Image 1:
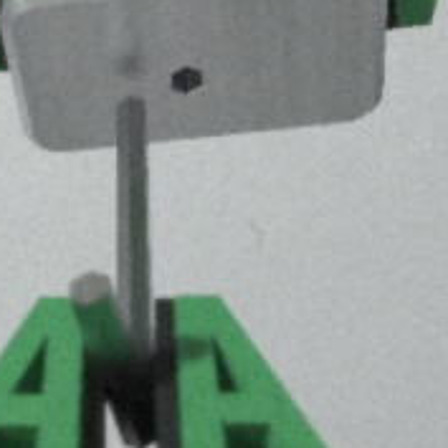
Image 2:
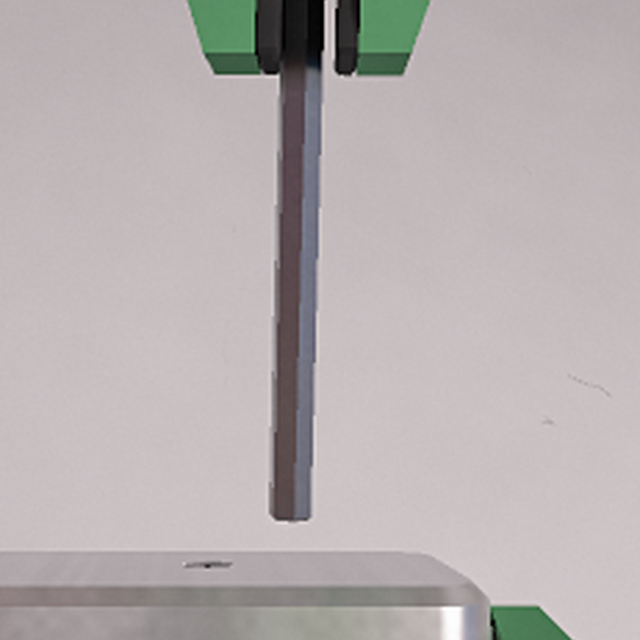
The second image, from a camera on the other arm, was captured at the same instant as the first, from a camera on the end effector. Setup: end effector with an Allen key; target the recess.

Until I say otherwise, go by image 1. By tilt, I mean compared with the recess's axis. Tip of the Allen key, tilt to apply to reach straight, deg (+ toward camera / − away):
6°
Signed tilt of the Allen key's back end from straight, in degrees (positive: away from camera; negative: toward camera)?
-6°
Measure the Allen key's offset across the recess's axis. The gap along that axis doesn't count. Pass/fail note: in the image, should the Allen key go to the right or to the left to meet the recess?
To the right
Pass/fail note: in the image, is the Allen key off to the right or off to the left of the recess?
Off to the left
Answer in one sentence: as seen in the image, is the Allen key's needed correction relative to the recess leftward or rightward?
Its needed correction is rightward.
